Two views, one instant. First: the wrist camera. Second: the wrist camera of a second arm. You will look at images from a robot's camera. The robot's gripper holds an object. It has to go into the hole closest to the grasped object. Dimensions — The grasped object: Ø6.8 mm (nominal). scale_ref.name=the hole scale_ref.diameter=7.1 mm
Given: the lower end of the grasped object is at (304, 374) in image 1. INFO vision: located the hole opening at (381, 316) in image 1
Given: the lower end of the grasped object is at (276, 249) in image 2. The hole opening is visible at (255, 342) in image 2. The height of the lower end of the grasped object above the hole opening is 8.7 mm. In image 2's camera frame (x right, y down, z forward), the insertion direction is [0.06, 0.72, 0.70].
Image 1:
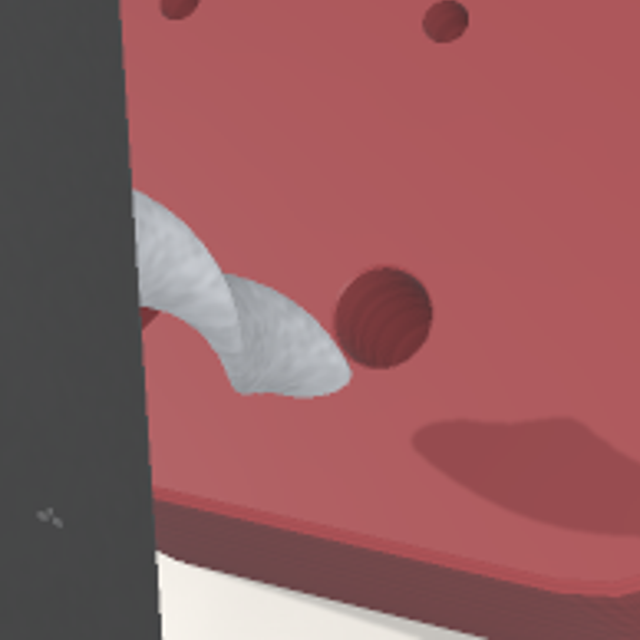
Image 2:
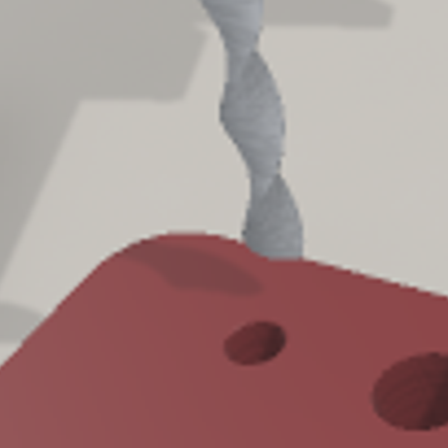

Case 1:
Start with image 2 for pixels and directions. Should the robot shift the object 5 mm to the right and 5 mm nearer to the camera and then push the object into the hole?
No. That move goes the wrong way. Swing the object's tail end 4° to the left, pivoting on its leading end. Move the object 5 mm to the left and 5 mm nearer to the camera. Then push it straight in.
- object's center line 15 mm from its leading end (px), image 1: (194, 297)
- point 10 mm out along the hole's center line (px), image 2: (235, 280)
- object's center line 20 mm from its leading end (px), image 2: (251, 113)
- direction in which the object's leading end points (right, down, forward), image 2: [-0.02, 0.72, 0.70]
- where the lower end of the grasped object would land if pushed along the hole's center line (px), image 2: (291, 303)
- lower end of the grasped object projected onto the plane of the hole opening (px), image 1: (353, 416)

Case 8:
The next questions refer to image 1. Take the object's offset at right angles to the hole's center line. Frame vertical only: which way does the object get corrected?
Toward the top
